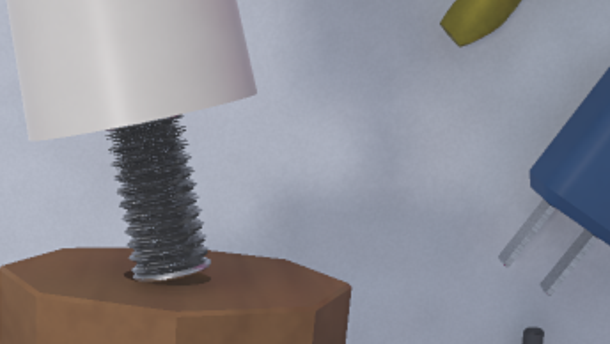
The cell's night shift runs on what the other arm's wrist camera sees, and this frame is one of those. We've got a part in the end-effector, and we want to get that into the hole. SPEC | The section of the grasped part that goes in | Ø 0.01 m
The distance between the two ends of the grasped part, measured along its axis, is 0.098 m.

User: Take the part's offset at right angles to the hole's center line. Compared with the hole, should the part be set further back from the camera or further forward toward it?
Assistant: Further back
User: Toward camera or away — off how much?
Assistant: 5.2 mm toward the camera.
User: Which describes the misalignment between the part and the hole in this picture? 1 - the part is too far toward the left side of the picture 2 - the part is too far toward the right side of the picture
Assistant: 2
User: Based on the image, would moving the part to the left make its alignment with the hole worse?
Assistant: No
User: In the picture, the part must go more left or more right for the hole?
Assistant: More left
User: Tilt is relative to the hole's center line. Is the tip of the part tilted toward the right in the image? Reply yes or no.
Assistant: yes
